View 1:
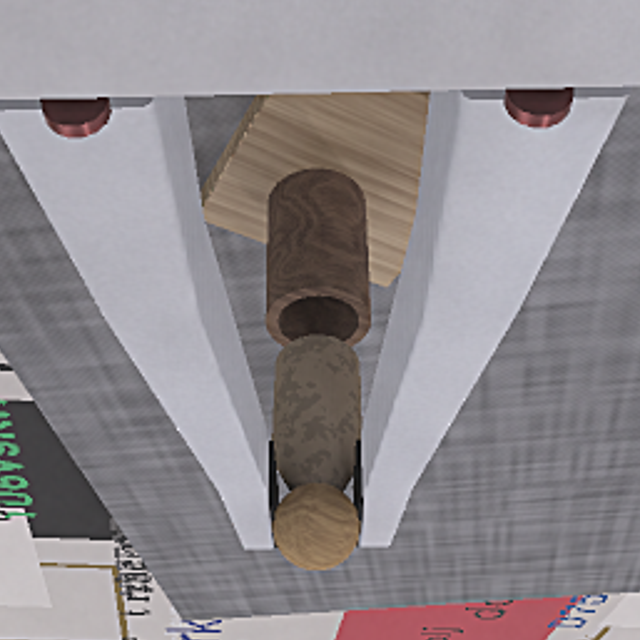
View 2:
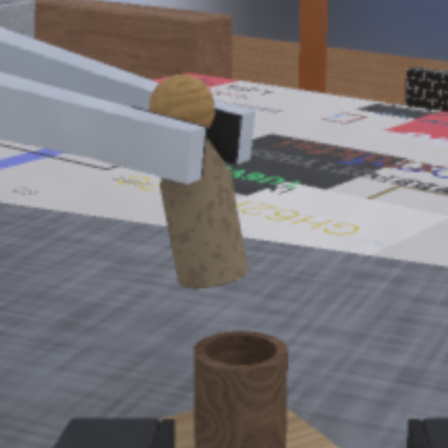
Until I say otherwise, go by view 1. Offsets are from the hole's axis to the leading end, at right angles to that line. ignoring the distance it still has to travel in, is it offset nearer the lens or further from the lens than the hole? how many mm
nearer the lens, 7.4 mm
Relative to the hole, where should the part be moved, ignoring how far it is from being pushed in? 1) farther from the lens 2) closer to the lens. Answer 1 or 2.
1
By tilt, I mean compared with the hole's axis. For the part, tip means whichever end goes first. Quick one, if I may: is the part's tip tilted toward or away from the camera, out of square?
Away
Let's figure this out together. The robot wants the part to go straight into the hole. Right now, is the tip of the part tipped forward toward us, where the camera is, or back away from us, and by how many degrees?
Back away from us, 11 degrees.
